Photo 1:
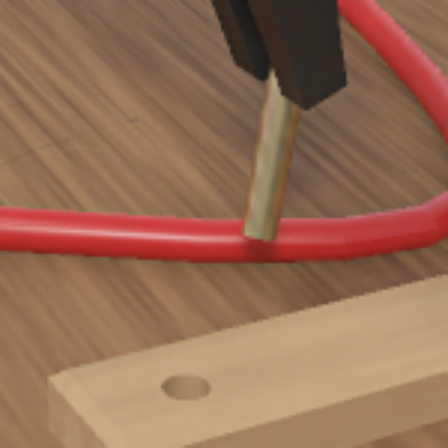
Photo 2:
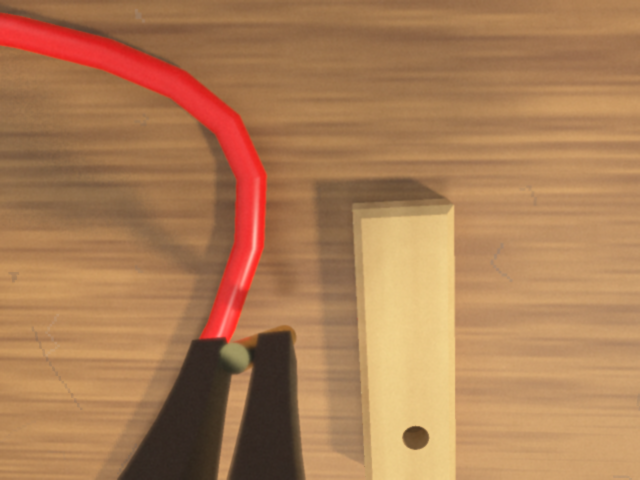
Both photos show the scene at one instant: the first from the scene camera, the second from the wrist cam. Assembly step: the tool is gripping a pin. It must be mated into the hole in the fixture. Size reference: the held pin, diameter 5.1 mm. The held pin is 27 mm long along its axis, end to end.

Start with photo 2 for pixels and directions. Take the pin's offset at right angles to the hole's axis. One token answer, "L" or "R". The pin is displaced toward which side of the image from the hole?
L
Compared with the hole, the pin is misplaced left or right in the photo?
Left
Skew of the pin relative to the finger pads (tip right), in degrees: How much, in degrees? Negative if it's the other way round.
9.4
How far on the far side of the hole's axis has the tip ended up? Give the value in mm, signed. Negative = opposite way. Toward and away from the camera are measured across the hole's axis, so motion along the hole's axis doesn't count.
-24.7
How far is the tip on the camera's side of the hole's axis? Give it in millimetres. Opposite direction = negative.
24.7
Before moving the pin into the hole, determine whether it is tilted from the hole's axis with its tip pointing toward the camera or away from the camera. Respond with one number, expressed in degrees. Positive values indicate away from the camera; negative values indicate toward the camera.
15.8
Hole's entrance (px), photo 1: (186, 387)
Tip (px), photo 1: (258, 235)
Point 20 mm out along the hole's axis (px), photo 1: (188, 238)
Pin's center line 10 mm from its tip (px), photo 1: (272, 162)
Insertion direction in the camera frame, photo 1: [-0.09, 0.77, 0.63]
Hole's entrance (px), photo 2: (415, 437)
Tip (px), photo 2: (284, 337)
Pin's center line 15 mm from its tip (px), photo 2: (260, 347)
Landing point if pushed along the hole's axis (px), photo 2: (285, 333)
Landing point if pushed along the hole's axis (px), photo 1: (257, 249)
